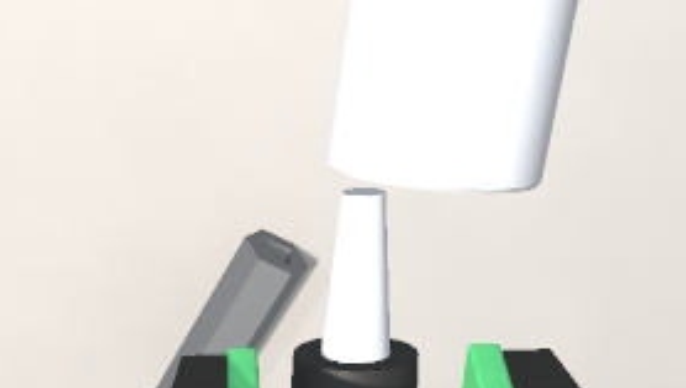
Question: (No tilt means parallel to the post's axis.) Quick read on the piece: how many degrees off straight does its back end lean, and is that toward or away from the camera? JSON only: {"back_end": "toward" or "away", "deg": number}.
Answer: {"back_end": "away", "deg": 3}
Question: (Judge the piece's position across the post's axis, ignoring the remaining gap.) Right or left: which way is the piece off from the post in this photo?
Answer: It's off to the right.
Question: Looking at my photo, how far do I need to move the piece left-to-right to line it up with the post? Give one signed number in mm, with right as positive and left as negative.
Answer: -3.6 mm
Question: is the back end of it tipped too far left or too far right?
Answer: right
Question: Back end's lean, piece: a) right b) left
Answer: a
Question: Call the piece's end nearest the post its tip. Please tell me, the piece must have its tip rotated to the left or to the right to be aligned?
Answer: To the right.
